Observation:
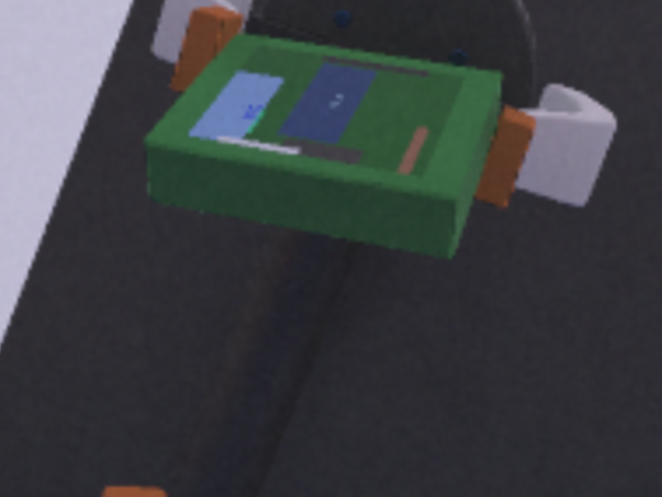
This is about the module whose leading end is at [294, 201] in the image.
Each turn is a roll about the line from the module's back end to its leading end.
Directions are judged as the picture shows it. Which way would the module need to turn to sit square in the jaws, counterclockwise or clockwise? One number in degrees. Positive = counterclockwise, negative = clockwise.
-12
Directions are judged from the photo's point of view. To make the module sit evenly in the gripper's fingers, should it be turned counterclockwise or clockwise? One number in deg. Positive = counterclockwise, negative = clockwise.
-12
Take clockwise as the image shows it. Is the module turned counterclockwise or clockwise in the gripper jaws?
counterclockwise
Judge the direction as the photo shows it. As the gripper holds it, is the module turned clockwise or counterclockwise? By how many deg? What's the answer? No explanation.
counterclockwise, 12 degrees
